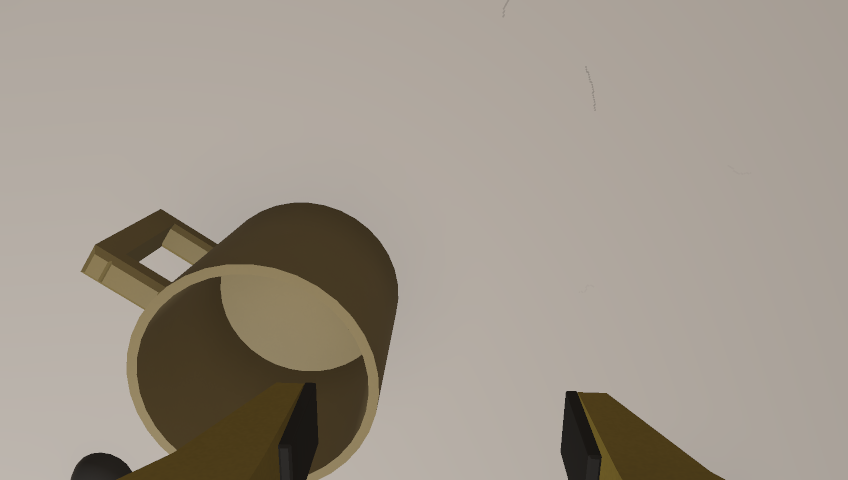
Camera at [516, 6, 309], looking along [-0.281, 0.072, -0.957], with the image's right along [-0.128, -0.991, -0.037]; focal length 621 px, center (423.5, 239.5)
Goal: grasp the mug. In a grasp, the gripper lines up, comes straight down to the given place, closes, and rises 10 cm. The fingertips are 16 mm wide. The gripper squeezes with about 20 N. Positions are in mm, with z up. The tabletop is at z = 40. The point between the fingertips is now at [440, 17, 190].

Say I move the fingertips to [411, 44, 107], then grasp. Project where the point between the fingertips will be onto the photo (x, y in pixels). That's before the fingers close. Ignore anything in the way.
[378, 366]

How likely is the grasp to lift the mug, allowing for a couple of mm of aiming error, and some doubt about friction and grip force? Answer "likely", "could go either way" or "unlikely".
likely

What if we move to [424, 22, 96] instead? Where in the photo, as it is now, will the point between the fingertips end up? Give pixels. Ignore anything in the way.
[436, 314]

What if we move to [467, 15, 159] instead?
[437, 256]

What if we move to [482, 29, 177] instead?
[365, 223]

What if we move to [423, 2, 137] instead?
[497, 363]

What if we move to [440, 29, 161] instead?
[395, 361]
